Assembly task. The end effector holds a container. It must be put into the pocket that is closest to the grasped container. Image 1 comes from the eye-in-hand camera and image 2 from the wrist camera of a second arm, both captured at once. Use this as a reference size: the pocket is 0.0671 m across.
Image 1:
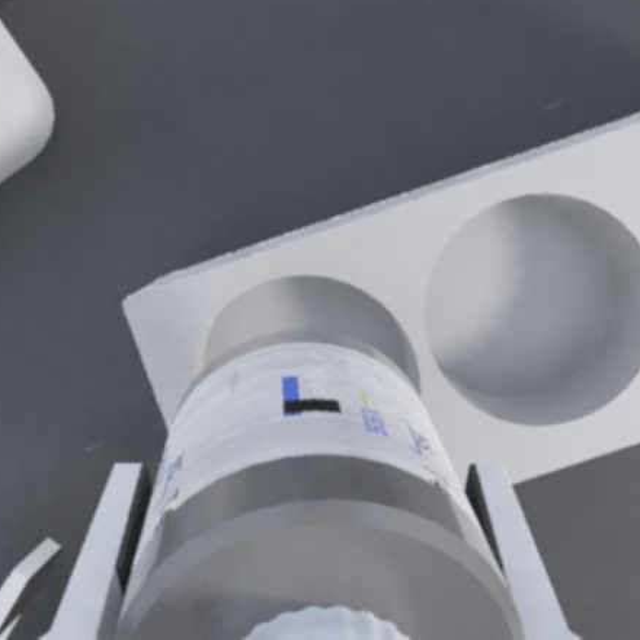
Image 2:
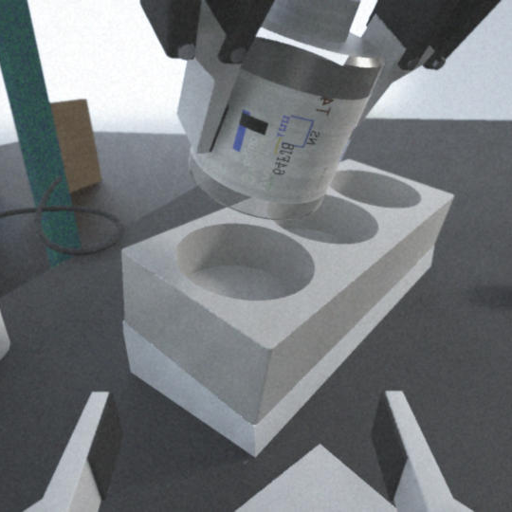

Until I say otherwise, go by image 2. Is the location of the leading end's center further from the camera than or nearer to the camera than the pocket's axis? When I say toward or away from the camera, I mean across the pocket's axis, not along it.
nearer
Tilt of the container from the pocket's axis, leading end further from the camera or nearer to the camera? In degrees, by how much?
further, 7°
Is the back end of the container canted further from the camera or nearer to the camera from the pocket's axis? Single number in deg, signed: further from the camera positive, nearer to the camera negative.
-7
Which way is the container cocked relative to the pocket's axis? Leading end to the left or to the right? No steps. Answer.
left
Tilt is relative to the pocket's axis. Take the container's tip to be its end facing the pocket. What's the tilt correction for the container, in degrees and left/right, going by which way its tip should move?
9° right
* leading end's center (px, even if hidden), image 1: (299, 446)
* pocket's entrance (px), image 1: (304, 390)
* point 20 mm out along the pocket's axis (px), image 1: (304, 413)
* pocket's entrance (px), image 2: (245, 256)
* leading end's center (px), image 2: (255, 181)
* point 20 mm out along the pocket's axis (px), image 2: (250, 219)
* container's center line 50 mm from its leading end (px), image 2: (294, 60)
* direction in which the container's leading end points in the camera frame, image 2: [-0.26, 0.75, 0.62]
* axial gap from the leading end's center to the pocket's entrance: 39.3 mm
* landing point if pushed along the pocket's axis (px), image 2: (245, 258)
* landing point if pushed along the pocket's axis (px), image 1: (301, 394)
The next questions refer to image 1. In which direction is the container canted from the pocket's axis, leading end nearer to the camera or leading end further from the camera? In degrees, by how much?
nearer, 11°
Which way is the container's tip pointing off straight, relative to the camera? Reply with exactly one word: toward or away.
toward
